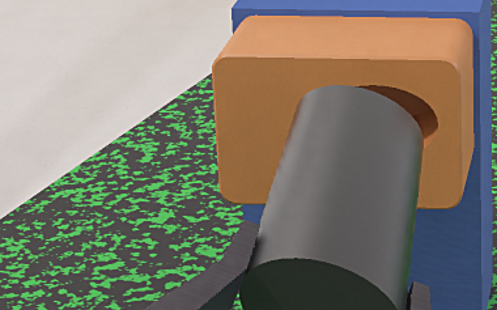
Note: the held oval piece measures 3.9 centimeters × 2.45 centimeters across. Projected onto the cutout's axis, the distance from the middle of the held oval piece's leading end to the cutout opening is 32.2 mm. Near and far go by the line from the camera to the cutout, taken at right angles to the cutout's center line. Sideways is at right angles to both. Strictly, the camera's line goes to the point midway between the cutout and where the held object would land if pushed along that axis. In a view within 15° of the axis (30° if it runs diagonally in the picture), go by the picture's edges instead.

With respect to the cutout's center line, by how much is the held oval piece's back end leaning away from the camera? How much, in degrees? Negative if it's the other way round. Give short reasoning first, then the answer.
Leading end at (359,128)
50 mm back along its center line: (346,192)
If it were straight, that would be at (332,193)
The difference has a component of 5.6 px closer to the camera
At about 3.45 px/mm, that's 5.6 / 3.45 = 1.6 mm
Its back end leans asin(1.6 / 50) = 2° that way, so its leading end points farther from the camera
So: -2
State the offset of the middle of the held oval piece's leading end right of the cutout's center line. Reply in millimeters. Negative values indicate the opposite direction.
-3.6
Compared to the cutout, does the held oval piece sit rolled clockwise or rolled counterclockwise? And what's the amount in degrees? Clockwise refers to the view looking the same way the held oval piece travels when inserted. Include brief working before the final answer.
Across its leading end, its midline runs from (297,105) to (421,151)
Matched to the cutout, that would run from (293,129) to (425,128)
So it's rolled about 22° clockwise
So: clockwise, 22°
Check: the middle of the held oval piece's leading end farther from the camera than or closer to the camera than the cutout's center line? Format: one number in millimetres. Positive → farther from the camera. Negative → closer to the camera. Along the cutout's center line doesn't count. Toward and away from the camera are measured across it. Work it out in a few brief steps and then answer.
Leading end at (359,128), cutout at (375,123)
Gap along the axis ≈ 32.2 mm
Pushed straight in, it lands at (374,93)
Its miss has a component of 27.6 px closer to the camera
Scale that way ≈ 3.03 px/mm
Offset = 27.6 / 3.03 = 9.1 mm
So: -9.1
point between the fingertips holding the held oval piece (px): (329,272)
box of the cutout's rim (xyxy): [313, 85, 437, 160]
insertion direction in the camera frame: [0.09, -0.35, 0.93]
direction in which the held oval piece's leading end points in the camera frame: [0.02, -0.35, 0.94]
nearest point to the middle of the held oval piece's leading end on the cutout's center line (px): (360,160)
